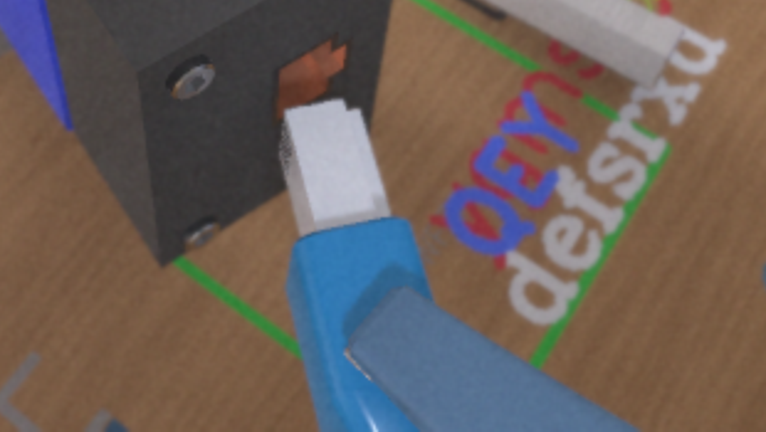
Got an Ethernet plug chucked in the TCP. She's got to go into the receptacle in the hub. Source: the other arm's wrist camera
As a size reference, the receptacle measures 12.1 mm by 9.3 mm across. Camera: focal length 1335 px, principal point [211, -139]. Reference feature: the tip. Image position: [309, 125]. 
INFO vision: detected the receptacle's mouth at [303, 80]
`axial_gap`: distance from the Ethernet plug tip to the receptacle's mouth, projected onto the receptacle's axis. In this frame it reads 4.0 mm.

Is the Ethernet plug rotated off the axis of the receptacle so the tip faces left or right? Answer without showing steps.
Right
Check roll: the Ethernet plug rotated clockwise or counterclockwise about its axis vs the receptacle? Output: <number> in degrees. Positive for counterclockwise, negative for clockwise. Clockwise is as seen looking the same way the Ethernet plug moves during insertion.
-1
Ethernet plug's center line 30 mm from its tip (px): [383, 394]
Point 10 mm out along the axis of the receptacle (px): [356, 147]
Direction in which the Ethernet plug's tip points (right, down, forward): [-0.21, -0.79, 0.58]
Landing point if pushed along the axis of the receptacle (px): [289, 99]
